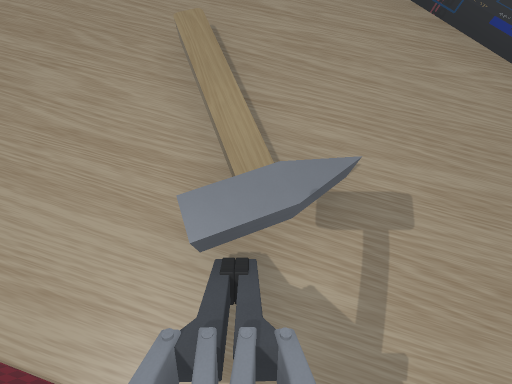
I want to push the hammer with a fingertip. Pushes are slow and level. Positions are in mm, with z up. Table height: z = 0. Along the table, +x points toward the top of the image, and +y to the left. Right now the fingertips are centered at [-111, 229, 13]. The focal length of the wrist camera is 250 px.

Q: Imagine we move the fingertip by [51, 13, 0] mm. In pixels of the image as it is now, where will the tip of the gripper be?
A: [218, 192]

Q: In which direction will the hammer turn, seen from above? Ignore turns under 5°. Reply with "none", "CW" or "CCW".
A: CW
